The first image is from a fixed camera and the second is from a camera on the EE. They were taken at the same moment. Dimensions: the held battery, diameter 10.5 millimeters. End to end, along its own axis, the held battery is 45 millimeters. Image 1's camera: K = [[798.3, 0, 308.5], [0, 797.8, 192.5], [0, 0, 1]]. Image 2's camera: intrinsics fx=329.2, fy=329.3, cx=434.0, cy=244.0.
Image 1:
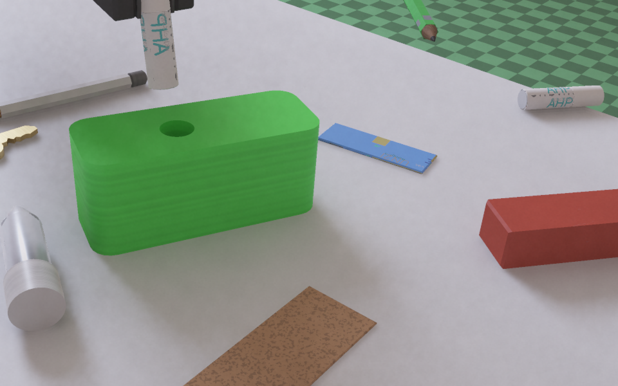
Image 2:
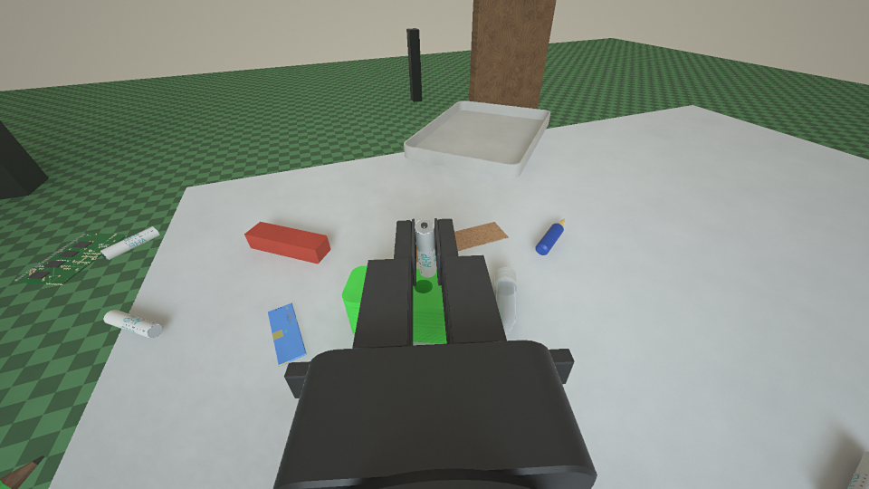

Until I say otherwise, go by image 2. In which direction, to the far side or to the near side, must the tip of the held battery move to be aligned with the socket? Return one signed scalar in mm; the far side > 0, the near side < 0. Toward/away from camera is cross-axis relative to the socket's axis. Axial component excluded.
2.4
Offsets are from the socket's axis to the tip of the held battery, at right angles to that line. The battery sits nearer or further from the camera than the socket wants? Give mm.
Nearer, 2.4 mm.
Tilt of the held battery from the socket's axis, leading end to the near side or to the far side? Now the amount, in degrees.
14 deg to the far side
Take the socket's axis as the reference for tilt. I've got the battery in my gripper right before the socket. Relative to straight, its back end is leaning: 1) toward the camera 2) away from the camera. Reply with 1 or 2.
1
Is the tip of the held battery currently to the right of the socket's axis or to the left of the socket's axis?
right
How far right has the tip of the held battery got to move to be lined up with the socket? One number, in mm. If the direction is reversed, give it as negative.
-3.5
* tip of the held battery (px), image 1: (163, 86)
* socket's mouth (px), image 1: (177, 128)
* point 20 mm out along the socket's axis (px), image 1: (175, 77)
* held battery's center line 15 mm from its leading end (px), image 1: (158, 43)
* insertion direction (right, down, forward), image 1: [-0.07, 0.84, 0.54]
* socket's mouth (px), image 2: (423, 286)
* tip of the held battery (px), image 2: (428, 270)
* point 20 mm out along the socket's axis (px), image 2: (422, 264)
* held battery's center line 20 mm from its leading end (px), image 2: (426, 252)
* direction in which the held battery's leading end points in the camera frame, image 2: [0.03, 0.60, 0.80]
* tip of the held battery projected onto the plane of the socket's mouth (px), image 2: (428, 288)
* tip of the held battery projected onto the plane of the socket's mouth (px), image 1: (165, 127)
